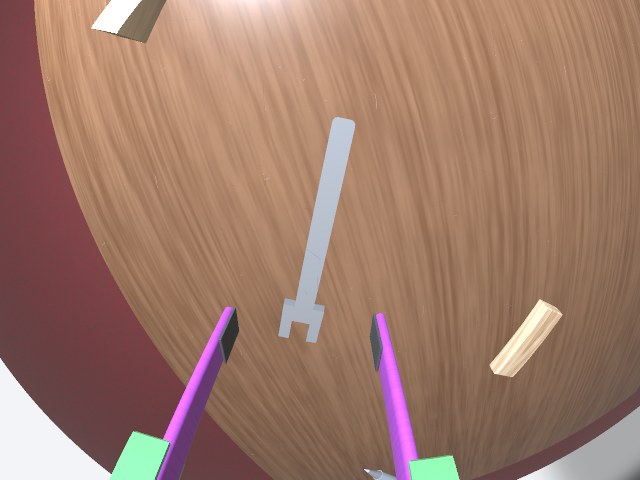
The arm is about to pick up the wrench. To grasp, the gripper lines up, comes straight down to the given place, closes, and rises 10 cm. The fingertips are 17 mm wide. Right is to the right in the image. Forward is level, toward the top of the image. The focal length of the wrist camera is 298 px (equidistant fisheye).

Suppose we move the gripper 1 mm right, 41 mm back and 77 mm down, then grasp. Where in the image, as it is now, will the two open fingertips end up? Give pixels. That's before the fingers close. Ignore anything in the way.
(268, 303) and (357, 306)

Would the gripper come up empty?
No

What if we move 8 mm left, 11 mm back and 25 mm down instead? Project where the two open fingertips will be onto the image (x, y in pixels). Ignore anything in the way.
(238, 309) and (353, 314)

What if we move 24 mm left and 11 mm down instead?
(205, 305) and (328, 313)
